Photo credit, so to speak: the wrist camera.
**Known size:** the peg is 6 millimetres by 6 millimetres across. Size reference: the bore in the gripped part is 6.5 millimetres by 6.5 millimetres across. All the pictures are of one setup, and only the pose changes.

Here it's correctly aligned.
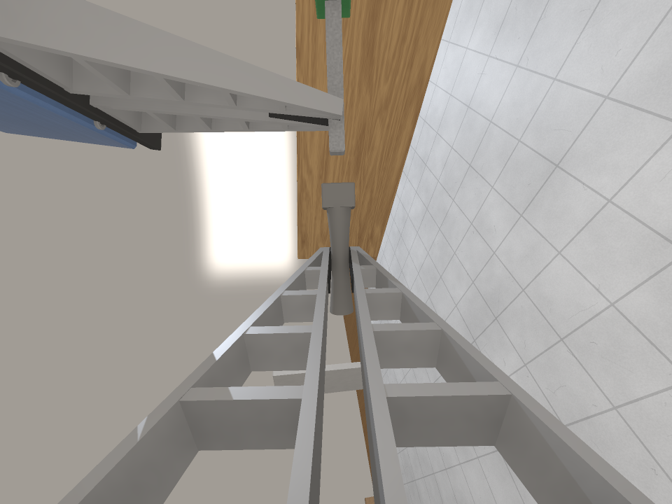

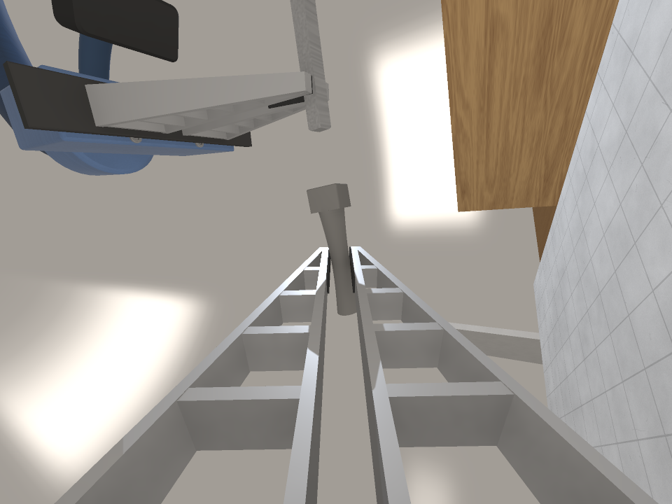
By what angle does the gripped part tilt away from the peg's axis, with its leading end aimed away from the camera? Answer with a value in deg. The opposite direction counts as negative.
3
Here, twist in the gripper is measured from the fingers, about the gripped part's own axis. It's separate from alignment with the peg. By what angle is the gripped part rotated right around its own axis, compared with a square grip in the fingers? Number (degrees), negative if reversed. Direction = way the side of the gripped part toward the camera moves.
-23
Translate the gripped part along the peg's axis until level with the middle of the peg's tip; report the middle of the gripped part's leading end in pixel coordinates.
[319, 129]
